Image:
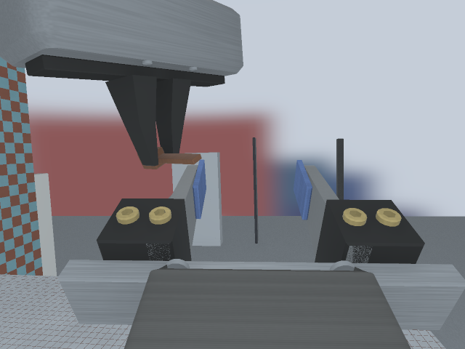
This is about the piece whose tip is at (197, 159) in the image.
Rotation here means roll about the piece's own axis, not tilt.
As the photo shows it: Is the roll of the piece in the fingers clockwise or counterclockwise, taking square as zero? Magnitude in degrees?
19.9° counterclockwise
